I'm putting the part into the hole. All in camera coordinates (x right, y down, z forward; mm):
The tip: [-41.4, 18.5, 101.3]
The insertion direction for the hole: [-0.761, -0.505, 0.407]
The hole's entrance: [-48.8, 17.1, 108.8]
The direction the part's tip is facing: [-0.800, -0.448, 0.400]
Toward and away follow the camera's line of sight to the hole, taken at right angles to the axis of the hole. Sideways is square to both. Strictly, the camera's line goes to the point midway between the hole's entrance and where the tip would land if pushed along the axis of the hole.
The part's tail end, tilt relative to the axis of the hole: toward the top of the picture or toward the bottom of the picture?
up
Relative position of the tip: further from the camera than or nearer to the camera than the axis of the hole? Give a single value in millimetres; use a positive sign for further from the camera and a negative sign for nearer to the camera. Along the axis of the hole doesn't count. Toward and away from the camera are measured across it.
-5
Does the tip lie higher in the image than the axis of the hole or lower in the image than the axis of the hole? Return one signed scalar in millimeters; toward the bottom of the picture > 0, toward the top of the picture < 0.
-1
